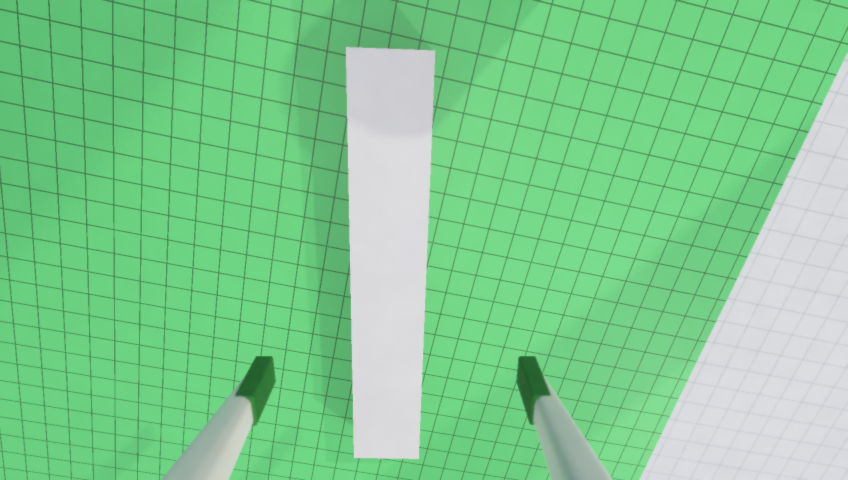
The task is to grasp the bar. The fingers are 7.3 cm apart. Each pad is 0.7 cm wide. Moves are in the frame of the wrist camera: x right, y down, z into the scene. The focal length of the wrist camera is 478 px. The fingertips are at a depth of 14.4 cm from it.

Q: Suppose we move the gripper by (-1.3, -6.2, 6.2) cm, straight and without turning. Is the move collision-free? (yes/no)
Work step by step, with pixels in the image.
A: Path of the gripper's tip: (396, 368) to (373, 185)
Height above the table: 10.7 cm to 2.7 cm
Nothing is in the way.
Answer: yes

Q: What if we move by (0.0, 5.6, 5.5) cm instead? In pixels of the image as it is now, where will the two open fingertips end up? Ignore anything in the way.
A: (316, 466) and (491, 465)

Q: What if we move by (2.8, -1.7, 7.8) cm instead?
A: (386, 285) and (543, 286)
